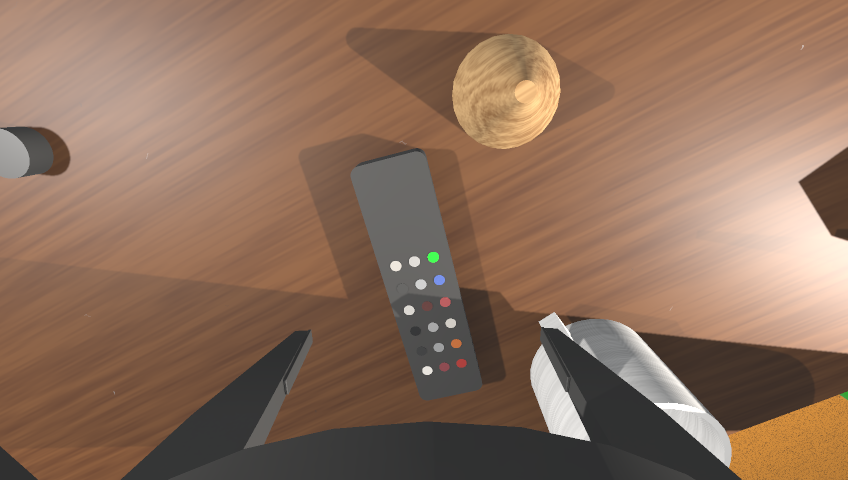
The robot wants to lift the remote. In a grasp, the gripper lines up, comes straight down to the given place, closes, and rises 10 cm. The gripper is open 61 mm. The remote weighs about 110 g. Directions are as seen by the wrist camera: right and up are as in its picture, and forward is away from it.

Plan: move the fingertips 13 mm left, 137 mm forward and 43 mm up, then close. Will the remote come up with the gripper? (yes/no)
yes

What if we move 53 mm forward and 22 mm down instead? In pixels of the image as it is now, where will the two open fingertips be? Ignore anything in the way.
(349, 357) and (501, 356)

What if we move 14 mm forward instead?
(324, 324) and (527, 322)
